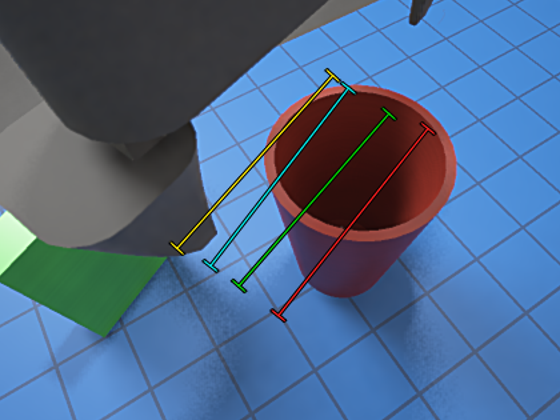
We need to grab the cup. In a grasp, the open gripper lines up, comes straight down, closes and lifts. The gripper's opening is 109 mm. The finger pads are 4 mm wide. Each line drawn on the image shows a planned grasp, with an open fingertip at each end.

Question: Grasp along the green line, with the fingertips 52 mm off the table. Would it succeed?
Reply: Yes.
